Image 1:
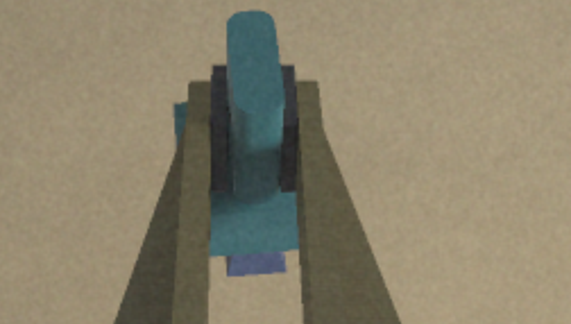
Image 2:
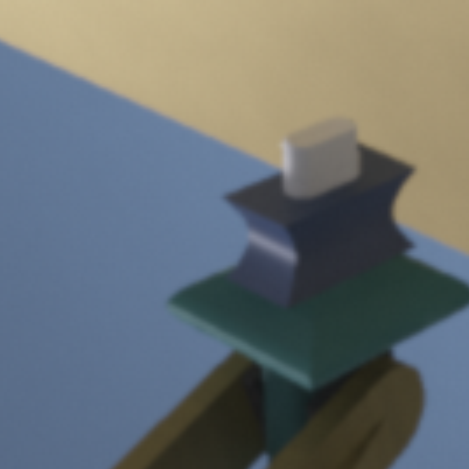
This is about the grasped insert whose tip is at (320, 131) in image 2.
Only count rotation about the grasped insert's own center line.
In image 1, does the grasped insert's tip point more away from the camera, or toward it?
Away
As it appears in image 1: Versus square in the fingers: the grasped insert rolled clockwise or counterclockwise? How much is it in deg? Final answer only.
5° counterclockwise
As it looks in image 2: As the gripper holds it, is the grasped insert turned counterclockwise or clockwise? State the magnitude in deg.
5° clockwise
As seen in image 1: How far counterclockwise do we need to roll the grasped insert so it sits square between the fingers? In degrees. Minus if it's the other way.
-5
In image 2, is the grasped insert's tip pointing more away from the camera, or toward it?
Toward
